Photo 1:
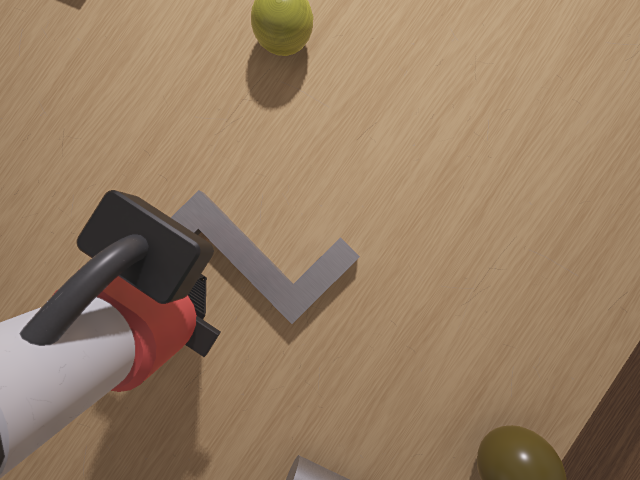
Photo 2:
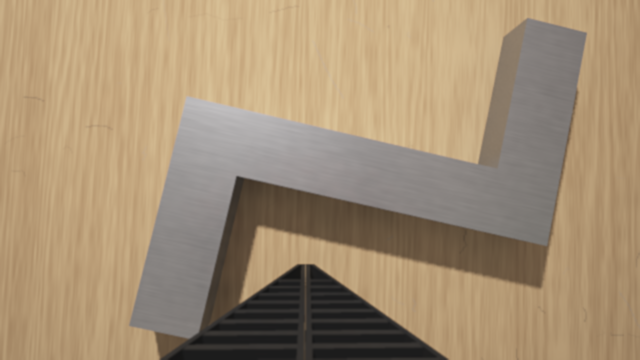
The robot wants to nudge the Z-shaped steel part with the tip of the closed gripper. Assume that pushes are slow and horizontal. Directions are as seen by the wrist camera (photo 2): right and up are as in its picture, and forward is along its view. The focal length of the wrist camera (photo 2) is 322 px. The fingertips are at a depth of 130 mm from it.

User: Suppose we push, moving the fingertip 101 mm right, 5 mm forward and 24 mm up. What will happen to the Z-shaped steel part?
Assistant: It slides, and turns counterclockwise by about 10° (seen from above).

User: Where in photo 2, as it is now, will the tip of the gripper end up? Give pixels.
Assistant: [547, 214]

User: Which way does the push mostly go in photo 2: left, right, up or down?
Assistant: right
